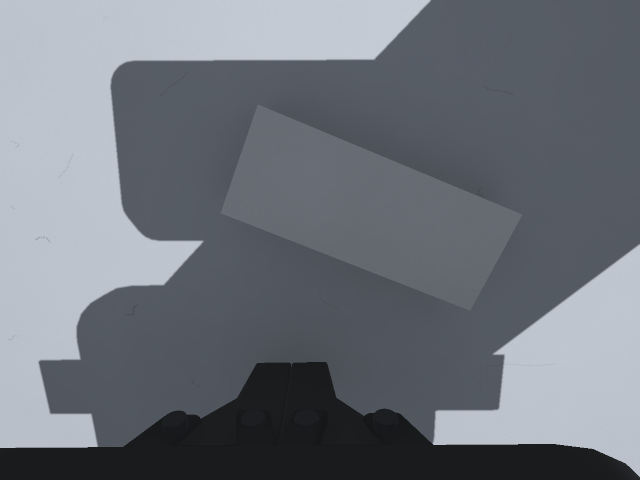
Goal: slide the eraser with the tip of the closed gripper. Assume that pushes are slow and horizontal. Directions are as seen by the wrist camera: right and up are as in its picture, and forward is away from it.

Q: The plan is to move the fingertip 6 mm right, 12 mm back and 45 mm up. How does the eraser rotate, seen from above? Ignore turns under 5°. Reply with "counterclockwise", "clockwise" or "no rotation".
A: clockwise
